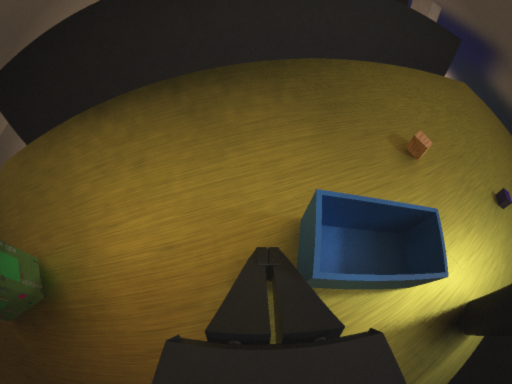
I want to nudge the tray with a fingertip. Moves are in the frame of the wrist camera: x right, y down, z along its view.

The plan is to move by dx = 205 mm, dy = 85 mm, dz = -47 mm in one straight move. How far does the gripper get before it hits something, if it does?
About 6 mm

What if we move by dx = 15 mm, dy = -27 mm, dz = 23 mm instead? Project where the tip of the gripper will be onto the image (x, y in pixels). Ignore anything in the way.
(283, 216)

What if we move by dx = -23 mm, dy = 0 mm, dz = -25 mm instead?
(232, 267)

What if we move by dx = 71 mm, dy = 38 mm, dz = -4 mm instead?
(350, 294)
